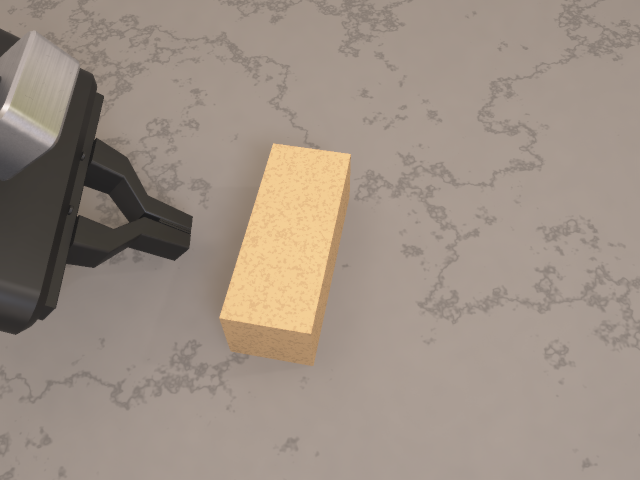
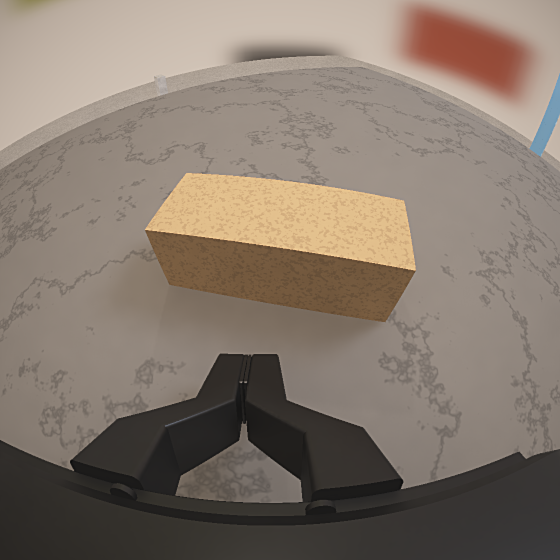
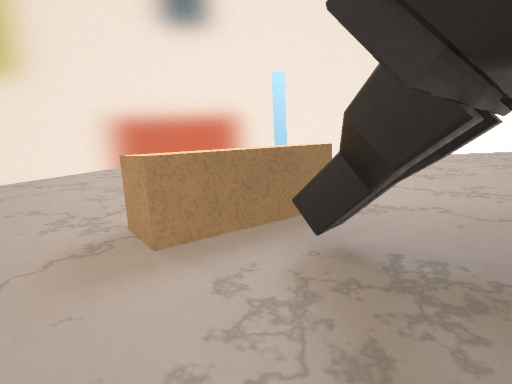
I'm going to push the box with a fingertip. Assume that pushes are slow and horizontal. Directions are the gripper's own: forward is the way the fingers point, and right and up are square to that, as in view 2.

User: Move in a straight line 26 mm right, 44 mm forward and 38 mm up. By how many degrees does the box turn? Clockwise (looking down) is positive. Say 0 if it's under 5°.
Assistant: -19
